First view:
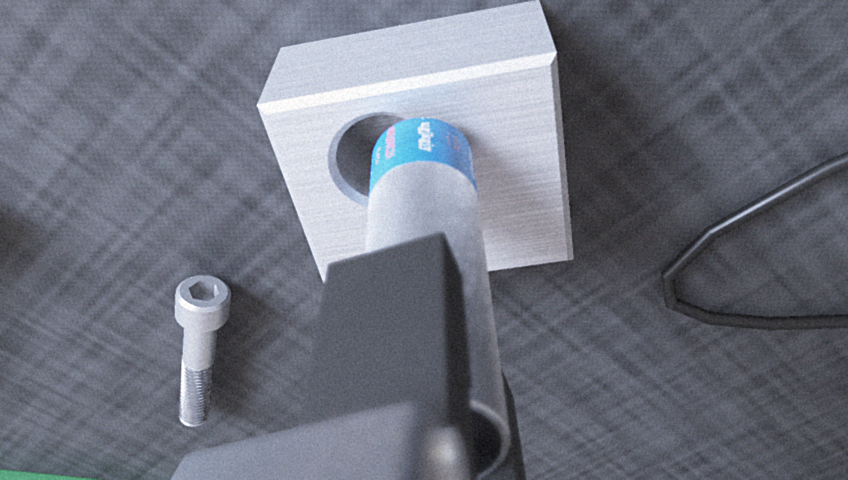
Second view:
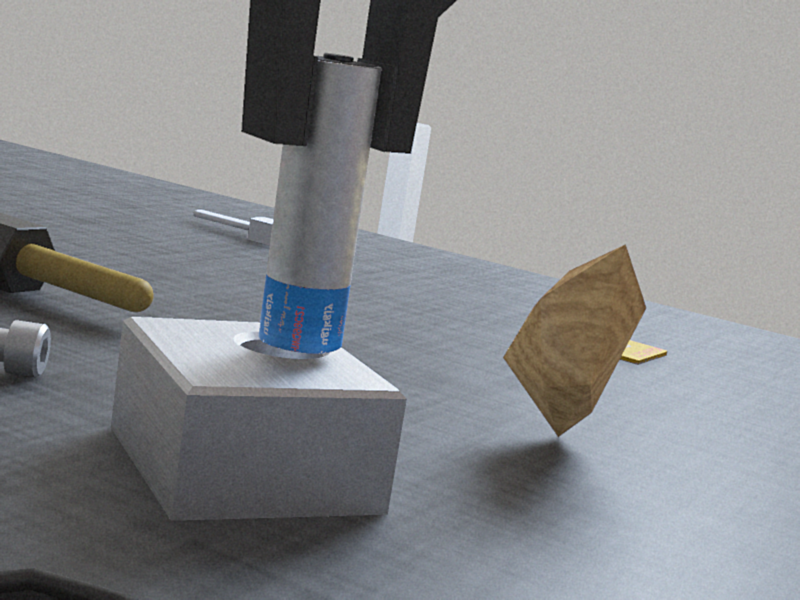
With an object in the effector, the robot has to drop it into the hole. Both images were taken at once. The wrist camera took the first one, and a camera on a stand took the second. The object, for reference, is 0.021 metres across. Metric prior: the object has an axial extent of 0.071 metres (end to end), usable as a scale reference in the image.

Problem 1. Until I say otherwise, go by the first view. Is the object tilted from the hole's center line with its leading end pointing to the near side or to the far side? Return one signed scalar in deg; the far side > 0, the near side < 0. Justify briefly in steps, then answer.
If it were straight, the object would be seen about 32° from end-on
It's seen about 33° from end-on
Its tail end leans 33 - 32 = 1° to the far side, so its leading end points to the near side
Answer: -1
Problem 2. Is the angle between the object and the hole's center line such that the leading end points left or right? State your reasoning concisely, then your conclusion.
Leading end at (422, 160)
20 mm back along its center line: (424, 218)
If it were straight, that would be at (421, 217)
The difference has a component of 3.0 px right
At about 5.34 px/mm, that's 3.0 / 5.34 = 0.6 mm
Its tail end leans asin(0.6 / 20) = 2° that way, so its leading end points left
Answer: left
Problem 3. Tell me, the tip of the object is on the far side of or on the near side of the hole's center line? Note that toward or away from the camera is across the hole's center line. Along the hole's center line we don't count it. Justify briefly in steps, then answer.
The first view: leading end at (422, 160), hole at (385, 163)
The second view: leading end at (300, 341), hole at (282, 344)
Let g be the gap along the axis, d the offset away from the first view's camera, and s the offset to the right in the first view
s ≈ 7.8 mm
In the first view it looks -1.4 mm out along the axis: 0.53 g + 0.85 d - 0.04 s = -1.4
In the second view it looks 1.3 mm out along the axis: 0.97 g - 0.03 d - 0.25 s = 1.3
Solving: g = 3.2 mm, d = -3.3 mm
Answer: near side
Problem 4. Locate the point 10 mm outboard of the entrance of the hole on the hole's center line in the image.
(382, 189)
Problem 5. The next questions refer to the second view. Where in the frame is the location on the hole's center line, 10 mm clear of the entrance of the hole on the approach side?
(287, 307)
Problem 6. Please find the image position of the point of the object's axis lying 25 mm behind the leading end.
(313, 244)
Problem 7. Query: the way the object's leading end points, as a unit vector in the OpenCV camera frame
[-0.15, 0.96, 0.23]
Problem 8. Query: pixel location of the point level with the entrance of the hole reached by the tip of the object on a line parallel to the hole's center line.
(298, 354)
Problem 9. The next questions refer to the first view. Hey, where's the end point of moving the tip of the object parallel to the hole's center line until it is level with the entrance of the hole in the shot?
(422, 152)
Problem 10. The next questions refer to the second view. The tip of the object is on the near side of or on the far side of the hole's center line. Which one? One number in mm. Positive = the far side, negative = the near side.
-7.3
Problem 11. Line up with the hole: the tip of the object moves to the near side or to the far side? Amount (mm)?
7.3 mm to the far side
